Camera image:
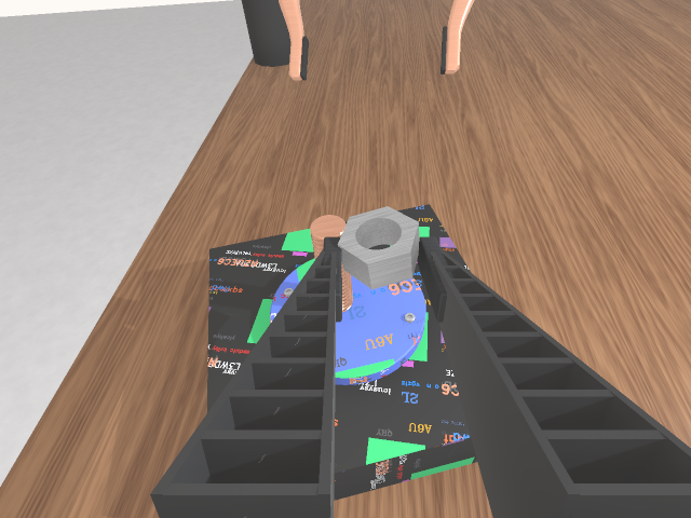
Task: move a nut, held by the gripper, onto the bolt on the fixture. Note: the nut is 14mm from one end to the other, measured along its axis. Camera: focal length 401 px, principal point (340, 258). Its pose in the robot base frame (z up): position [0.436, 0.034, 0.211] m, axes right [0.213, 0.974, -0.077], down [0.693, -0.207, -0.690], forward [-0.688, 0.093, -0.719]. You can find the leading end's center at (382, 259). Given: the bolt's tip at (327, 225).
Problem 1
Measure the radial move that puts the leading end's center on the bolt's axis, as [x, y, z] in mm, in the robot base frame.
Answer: [-27.8, -15.5, 0.0]

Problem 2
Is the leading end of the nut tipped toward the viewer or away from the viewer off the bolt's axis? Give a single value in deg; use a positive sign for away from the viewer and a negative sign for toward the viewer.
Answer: 0

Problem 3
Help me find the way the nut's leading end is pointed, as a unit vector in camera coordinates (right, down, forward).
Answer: [0.17, 0.68, 0.71]

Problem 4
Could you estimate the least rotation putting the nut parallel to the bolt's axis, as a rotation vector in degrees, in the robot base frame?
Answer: [-5, 1, 0]

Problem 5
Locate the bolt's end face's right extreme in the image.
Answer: (345, 224)

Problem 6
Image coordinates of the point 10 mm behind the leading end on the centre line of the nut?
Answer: (379, 240)

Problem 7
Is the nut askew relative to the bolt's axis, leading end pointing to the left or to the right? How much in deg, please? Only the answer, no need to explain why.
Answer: 5° right

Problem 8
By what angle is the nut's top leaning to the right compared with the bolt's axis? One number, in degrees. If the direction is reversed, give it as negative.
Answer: -5

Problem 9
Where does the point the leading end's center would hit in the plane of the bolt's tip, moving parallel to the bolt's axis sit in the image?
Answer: (382, 264)

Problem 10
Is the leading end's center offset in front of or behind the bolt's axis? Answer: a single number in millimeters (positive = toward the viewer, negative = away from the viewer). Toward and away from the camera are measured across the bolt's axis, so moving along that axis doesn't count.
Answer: 24.5

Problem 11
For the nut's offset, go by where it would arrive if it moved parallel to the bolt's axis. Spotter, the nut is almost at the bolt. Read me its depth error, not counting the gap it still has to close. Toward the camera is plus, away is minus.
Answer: +24.5 mm

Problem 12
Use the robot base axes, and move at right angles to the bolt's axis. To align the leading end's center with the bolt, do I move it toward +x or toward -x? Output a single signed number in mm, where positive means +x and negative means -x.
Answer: -27.8

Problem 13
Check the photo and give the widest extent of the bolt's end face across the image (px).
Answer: 34

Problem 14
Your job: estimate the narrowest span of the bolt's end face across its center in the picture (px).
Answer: 23

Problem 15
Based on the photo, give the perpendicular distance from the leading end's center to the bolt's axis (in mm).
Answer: 31.9
